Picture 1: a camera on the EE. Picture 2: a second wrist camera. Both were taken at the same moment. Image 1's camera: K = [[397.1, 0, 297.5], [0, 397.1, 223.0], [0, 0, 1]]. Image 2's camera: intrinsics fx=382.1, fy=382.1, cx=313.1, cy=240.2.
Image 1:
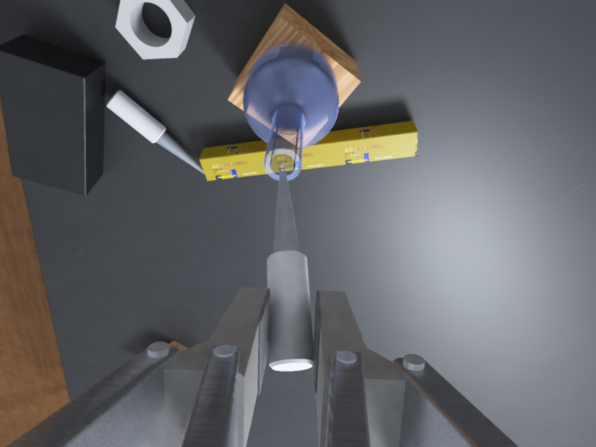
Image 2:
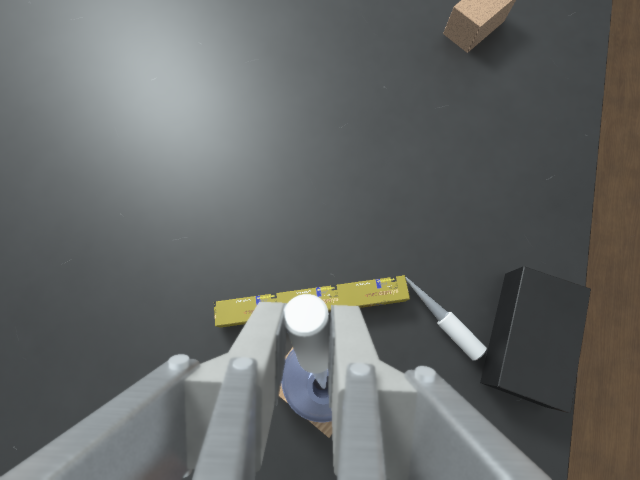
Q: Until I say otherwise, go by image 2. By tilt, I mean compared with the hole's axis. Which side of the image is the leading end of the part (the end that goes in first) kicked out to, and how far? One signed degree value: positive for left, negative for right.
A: -5°

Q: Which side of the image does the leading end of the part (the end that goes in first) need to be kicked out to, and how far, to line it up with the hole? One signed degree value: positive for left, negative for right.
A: 5°

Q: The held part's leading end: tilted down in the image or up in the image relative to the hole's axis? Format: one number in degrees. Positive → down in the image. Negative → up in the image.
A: 20
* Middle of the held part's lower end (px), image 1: [282, 166]
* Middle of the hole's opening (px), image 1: [282, 165]
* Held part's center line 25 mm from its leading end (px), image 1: [284, 214]
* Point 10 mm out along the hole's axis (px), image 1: [281, 177]
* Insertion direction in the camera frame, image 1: [0.04, -0.63, 0.77]
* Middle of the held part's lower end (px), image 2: [323, 386]
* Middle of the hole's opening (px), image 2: [323, 386]
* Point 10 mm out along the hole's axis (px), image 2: [323, 388]
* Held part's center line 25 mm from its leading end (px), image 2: [319, 370]
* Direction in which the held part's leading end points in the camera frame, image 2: [0.09, 0.59, 0.80]
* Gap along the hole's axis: 0.5 mm
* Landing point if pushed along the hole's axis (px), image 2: [323, 386]
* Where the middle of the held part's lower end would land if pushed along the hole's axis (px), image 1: [282, 165]
